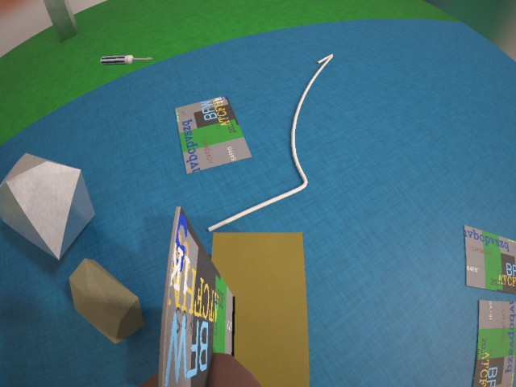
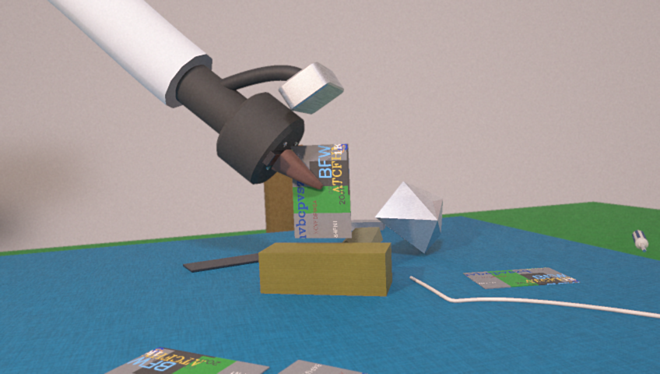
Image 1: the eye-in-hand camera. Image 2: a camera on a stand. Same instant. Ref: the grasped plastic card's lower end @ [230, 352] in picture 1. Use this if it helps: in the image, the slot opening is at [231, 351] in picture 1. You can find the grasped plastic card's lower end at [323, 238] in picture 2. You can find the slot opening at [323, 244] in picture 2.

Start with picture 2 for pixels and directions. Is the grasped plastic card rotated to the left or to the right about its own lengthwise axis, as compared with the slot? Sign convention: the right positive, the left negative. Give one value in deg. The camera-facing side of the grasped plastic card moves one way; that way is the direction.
0
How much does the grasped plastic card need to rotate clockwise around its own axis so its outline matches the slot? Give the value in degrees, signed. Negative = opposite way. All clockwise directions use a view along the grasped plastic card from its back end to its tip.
0
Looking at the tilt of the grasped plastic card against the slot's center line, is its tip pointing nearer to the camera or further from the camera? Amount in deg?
1 degree nearer
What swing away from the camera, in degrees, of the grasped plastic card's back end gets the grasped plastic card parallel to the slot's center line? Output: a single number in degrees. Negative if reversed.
-1
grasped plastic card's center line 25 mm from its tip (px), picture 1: [222, 356]
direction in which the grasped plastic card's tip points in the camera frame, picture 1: [0.01, 0.52, 0.85]
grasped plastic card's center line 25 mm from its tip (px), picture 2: [321, 211]
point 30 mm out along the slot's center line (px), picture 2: [321, 212]
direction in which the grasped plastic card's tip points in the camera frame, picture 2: [0.04, 1.00, 0.07]
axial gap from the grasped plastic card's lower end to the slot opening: 6 mm
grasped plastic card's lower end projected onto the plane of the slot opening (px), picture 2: [323, 244]
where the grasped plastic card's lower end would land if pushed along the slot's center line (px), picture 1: [231, 351]
